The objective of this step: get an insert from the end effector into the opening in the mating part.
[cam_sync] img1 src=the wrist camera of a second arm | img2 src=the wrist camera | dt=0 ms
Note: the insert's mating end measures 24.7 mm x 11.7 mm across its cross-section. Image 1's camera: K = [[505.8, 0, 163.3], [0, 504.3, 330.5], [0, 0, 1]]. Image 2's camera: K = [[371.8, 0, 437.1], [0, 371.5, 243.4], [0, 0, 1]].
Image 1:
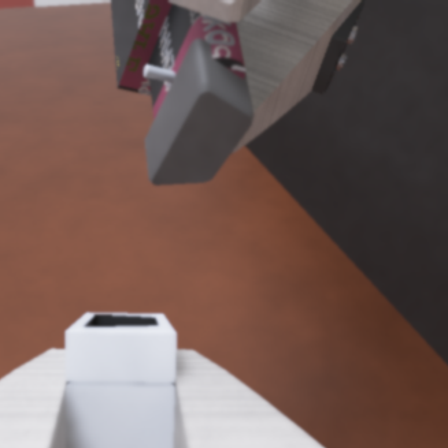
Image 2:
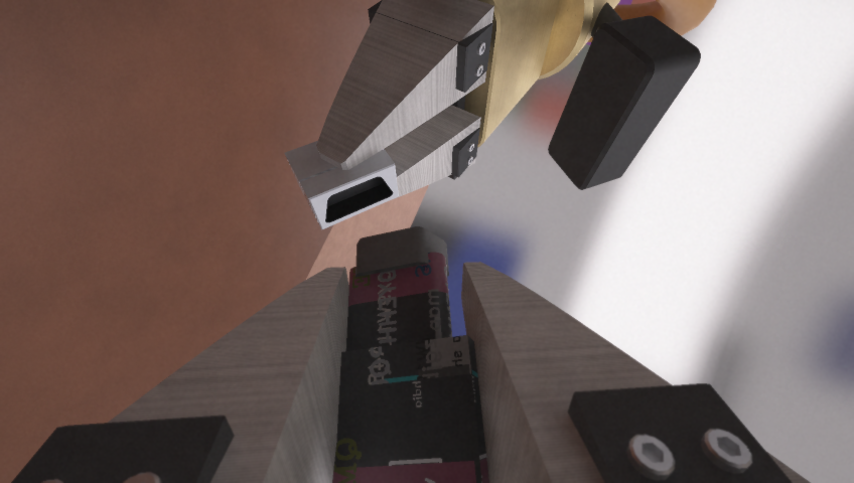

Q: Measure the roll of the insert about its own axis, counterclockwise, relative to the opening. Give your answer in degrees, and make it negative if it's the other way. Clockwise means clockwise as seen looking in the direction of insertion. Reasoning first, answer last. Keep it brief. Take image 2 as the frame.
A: Across its tip, its midline runs from x=357, y=249 to x=438, y=233
Matched to the opening, that would run from x=353, y=243 to x=439, y=239
So it's rolled about 19° counterclockwise
So: 19
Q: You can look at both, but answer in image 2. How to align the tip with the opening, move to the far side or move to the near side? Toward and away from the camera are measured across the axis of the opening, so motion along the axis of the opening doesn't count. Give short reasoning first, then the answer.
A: Image 2: tip at x=396, y=241, opening at x=357, y=198
Image 1: tip at x=202, y=148, opening at x=123, y=320
Let g be the gap along the axis, d the offset away from image 2's camera, and s the offset to the right in image 2
s ≈ 2.9 mm
In image 2 it looks 14.9 mm out along the axis: 0.77 g + 0.64 d - 0.01 s = 14.9
In image 1 it looks 13.2 mm across the axis (right is positive): -0.98 d + 0.19 s = 13.2
Solving: g = 30.1 mm, d = -12.9 mm
So: Far side
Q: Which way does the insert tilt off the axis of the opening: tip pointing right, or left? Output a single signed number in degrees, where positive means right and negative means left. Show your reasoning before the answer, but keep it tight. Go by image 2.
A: Tip at x=396, y=241
50 mm back along its center line: x=400, y=458
If it were straight, that would be at x=509, y=419
The difference has a component of 115.0 px left
At about 5.02 px/mm, that's 115.0 / 5.02 = 22.9 mm
Its tail end leans asin(22.9 / 50) = 27° that way, so its tip points right
So: 27
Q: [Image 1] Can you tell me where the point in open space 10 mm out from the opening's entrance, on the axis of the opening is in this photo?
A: x=124, y=264
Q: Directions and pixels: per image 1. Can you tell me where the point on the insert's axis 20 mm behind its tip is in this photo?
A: x=189, y=61
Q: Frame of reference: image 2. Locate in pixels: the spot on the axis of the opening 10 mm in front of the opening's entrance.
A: x=370, y=218
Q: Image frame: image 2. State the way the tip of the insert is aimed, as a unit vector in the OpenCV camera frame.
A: [-0.07, -0.88, 0.46]
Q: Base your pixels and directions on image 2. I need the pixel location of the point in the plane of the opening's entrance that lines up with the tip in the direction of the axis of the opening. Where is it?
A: x=351, y=169
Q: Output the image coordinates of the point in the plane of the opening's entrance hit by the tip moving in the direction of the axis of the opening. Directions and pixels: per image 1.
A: x=197, y=321
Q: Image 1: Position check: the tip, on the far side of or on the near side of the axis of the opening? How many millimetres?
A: 0.5 mm to the far side
